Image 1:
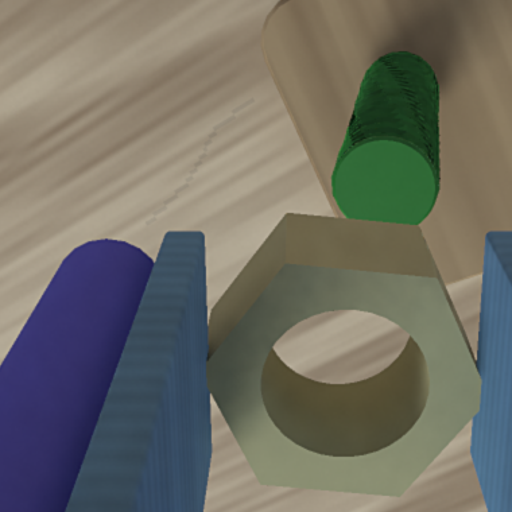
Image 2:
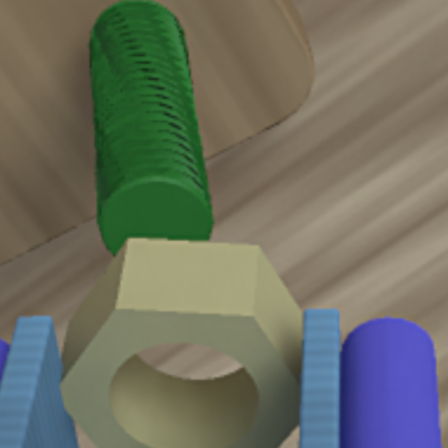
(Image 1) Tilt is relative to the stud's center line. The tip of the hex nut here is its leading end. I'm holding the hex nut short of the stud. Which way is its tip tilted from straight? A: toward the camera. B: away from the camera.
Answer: B
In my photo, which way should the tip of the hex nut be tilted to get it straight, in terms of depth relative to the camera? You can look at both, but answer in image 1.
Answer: Toward the camera
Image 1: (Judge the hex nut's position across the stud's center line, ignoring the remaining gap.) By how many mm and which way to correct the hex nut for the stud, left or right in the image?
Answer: 2 mm right
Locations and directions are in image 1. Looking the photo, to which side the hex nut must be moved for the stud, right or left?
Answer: Right
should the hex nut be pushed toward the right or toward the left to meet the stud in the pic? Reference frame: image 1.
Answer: toward the right
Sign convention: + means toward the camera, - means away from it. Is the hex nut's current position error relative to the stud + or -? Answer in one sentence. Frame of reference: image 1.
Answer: The error is -.
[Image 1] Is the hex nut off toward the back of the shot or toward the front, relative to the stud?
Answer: Toward the back
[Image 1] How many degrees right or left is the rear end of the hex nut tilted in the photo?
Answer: 8.4° right.
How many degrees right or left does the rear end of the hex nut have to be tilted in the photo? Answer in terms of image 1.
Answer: 8.4° left.
